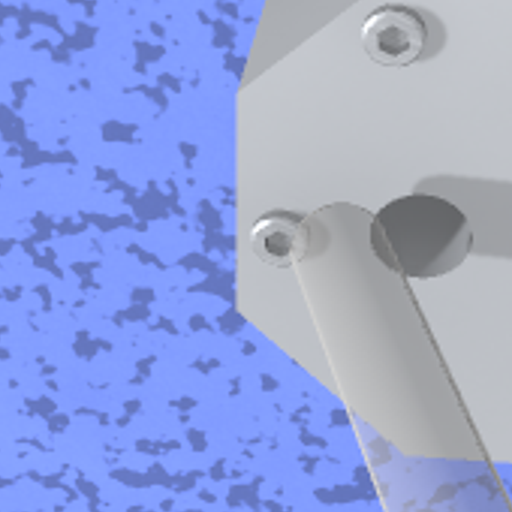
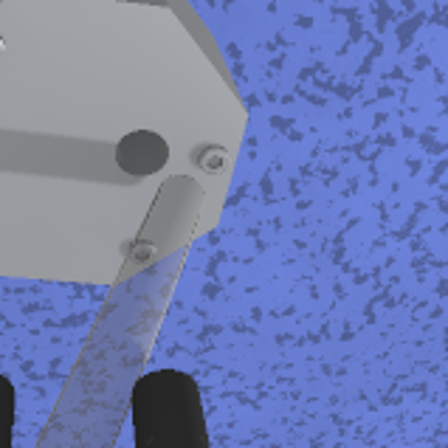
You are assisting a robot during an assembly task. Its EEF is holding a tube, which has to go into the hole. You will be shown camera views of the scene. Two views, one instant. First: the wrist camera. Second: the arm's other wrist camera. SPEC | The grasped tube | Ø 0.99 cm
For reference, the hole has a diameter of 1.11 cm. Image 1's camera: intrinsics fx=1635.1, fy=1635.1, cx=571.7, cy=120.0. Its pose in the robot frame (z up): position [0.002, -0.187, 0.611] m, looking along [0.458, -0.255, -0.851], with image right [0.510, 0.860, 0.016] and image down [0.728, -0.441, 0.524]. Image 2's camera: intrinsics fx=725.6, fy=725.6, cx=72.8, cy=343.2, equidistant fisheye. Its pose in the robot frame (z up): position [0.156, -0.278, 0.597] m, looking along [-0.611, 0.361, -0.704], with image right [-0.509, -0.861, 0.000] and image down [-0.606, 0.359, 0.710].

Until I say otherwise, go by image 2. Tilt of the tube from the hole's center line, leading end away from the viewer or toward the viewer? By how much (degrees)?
Away, 5 degrees
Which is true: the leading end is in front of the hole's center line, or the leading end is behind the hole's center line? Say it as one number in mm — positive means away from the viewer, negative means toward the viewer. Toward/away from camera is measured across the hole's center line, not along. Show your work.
Image 2: leading end at [183, 193], hole at [142, 153]
Image 1: leading end at [335, 240], hole at [421, 237]
Let g be the gap along the axis, d the offset away from image 2's camera, and s the offset to the right in image 2
s ≈ 6.7 mm
In image 2 it looks 9.2 mm out along the axis: 0.51 g + 0.86 d - 0.04 s = 9.2
In image 1 it looks 1.2 mm out along the axis: 0.59 g - 0.76 d + 0.29 s = 1.2
Solving: g = 7.3 mm, d = 6.7 mm
So: 6.7
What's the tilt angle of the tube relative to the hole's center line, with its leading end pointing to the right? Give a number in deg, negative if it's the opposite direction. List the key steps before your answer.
Leading end at [183, 193]
50 mm back along its center line: [110, 364]
If it were straight, that would be at [220, 378]
The difference has a component of 106.5 px to the left
At about 6.62 px/mm, that's 106.5 / 6.62 = 16.1 mm
Its back end leans asin(16.1 / 50) = 19° that way, so its leading end points to the right
So: 19
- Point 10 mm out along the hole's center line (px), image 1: [415, 293]
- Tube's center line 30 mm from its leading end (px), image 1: [413, 427]
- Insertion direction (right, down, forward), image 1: [-0.02, -0.52, 0.85]
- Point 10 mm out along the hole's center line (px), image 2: [146, 179]
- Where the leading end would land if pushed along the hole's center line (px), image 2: [179, 174]
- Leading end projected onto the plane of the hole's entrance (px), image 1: [342, 199]
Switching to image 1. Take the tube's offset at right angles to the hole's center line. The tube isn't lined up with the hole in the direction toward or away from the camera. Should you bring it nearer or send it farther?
Farther
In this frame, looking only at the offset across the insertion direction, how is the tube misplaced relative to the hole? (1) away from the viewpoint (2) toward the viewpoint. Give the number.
2
